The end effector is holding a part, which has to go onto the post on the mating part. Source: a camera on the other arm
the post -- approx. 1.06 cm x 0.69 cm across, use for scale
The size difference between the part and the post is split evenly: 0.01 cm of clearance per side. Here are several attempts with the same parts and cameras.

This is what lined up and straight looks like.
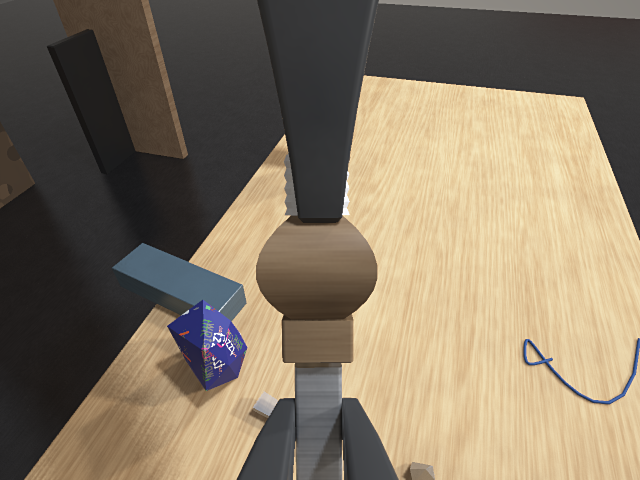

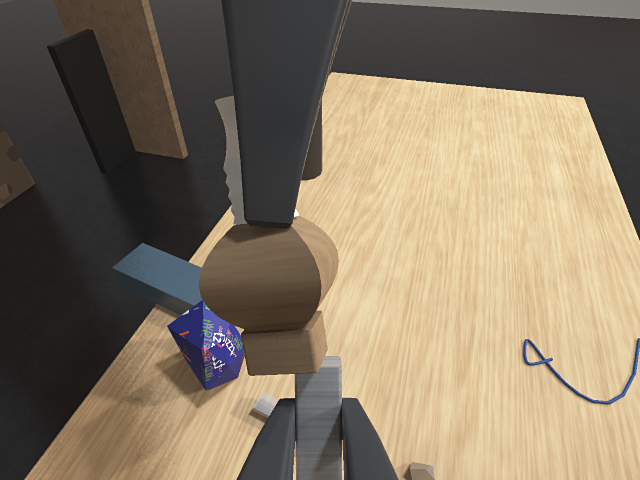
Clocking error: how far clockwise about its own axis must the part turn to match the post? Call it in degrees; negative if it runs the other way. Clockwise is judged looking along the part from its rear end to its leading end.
-11

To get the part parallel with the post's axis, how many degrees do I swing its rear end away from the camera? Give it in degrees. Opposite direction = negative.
3

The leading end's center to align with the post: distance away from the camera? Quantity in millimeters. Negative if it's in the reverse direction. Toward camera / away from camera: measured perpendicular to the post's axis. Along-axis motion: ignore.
3.7

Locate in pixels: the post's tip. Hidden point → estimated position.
(318, 361)

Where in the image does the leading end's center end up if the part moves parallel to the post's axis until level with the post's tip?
(289, 368)

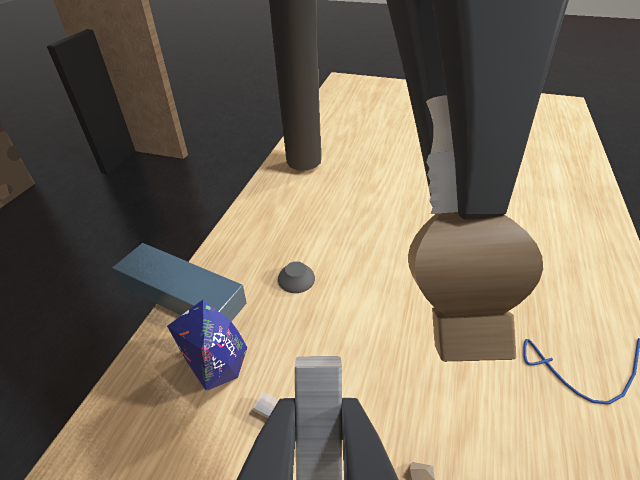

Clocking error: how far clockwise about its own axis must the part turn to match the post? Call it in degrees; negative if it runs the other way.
-8

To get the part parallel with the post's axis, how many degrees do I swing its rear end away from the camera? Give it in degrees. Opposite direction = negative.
-2

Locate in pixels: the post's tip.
(318, 361)

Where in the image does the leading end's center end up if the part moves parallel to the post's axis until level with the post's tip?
(472, 363)

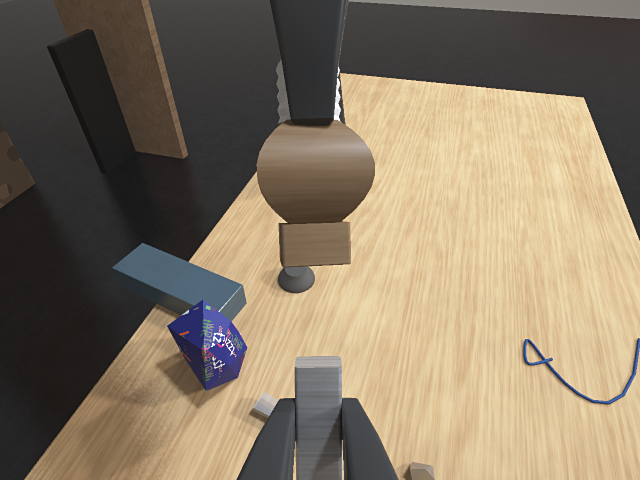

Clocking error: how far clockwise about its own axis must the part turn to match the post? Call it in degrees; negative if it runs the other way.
8

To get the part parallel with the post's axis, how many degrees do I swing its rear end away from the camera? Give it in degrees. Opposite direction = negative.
-1

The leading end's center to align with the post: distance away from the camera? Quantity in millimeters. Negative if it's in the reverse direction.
-3.3

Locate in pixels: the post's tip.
(318, 361)

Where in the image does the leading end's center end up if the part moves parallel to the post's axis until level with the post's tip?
(315, 356)

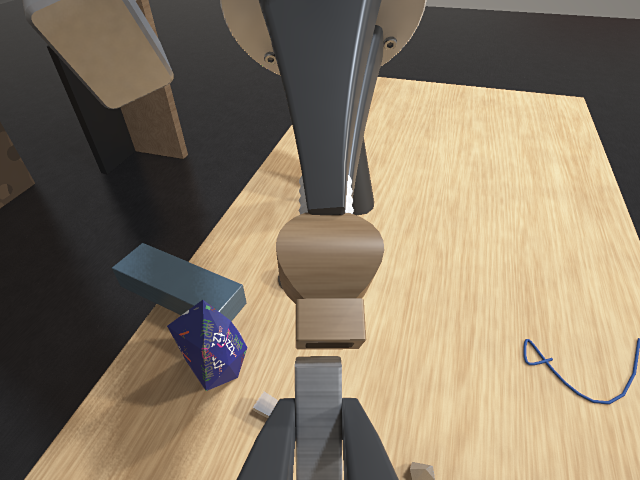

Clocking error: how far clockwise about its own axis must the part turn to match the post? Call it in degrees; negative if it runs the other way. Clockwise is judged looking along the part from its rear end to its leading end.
4

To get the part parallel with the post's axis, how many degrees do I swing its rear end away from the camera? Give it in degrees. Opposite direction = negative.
-29

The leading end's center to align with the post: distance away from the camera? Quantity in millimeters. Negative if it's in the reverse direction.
0.1

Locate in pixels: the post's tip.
(318, 361)

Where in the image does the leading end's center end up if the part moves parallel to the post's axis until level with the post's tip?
(329, 361)

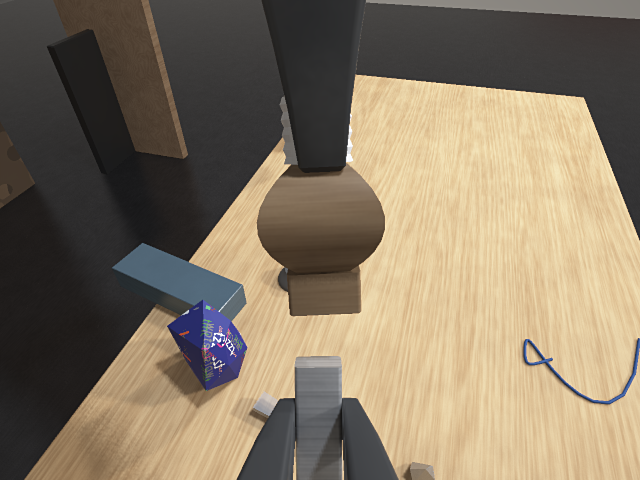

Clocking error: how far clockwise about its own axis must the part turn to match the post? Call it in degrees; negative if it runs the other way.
0

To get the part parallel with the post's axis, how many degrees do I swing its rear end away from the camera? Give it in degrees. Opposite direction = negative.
9

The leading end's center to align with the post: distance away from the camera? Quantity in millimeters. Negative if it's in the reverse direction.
0.0

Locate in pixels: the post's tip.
(318, 361)

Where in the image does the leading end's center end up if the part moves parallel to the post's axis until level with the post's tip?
(325, 361)

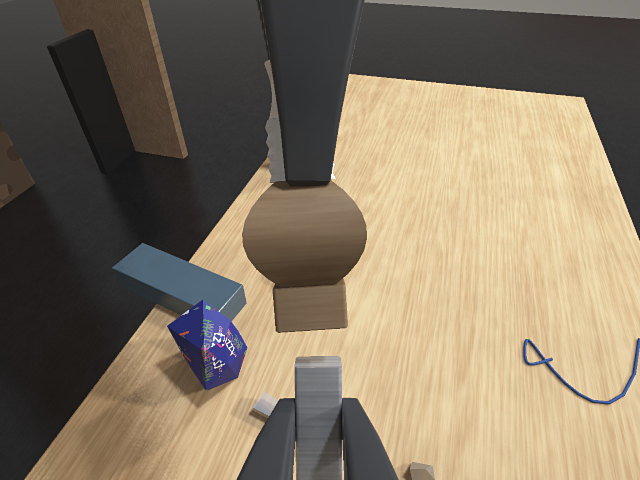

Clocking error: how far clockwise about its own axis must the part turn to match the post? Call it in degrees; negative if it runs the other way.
1

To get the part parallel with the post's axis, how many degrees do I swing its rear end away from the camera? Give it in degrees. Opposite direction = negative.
0

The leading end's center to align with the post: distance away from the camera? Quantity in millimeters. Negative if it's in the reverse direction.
1.1

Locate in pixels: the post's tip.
(318, 361)

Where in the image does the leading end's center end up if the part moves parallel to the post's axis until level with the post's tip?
(312, 363)

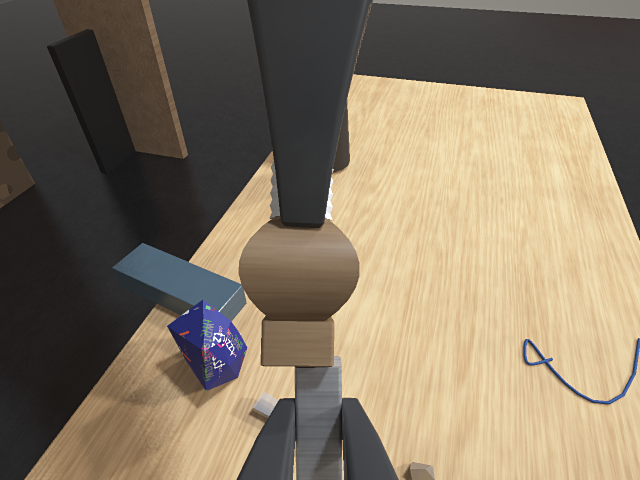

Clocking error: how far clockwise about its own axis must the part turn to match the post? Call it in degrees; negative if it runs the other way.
3

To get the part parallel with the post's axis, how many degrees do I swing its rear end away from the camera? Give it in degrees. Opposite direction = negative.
-9

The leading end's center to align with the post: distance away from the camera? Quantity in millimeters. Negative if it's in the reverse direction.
2.4

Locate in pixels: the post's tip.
(318, 361)

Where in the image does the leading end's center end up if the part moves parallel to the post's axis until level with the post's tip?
(297, 366)
